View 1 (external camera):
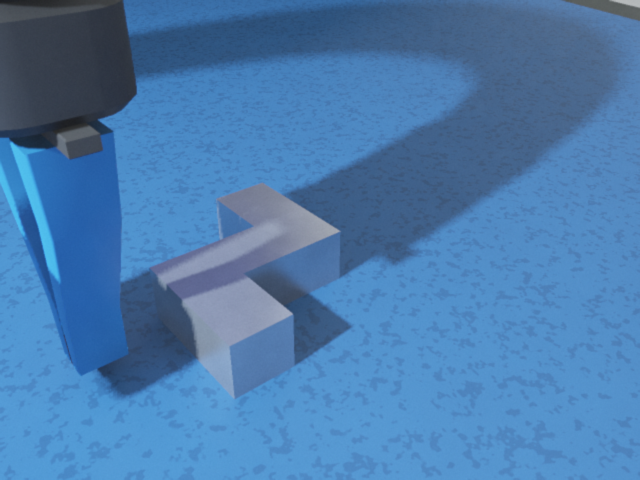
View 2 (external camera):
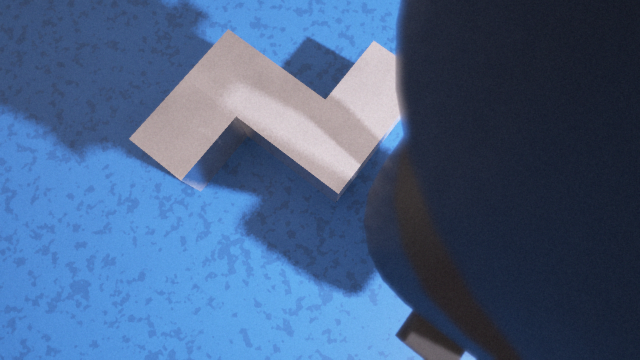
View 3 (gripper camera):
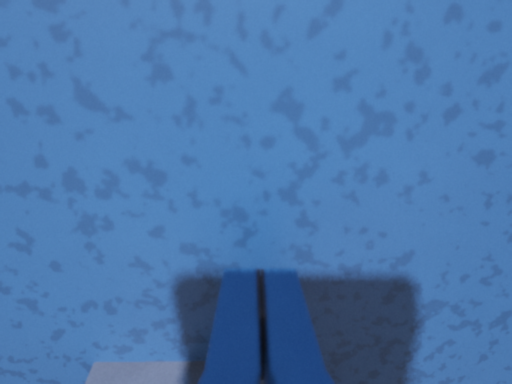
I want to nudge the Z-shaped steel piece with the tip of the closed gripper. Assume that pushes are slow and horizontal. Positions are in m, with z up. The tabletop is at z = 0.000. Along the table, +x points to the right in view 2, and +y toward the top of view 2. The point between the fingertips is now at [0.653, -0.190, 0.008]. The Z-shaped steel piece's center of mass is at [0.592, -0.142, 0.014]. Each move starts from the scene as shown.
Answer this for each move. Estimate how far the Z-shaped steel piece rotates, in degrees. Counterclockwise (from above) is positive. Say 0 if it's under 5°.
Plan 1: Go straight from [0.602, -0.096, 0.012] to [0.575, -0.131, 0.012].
21
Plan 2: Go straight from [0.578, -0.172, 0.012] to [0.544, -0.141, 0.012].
-23
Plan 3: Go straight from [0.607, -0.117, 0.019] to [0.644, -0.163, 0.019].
-35
